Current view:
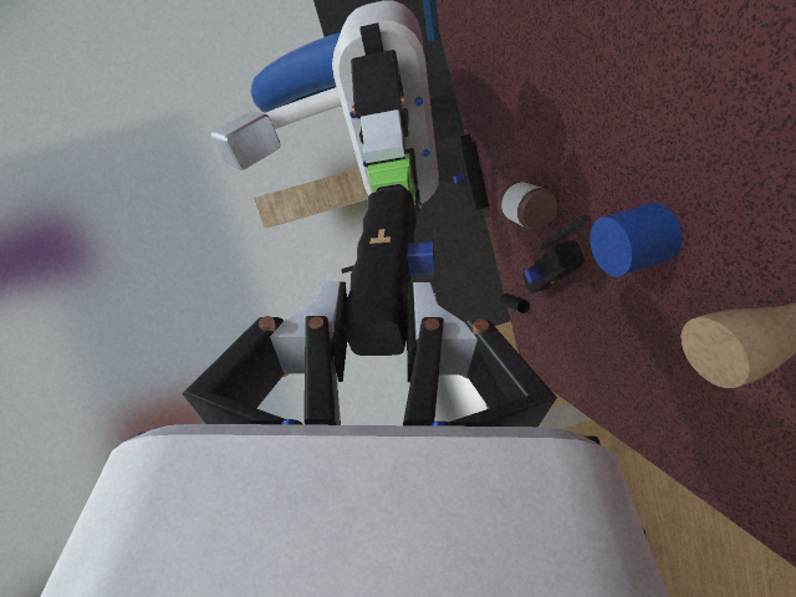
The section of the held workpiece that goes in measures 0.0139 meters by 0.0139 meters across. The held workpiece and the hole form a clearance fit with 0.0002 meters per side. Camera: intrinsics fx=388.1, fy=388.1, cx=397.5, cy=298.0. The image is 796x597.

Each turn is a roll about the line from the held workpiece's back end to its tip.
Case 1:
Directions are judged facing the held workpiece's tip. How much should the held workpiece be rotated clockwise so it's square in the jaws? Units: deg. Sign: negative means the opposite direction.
-10.0

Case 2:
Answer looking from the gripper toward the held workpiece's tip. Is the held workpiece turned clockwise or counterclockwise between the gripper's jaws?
counterclockwise
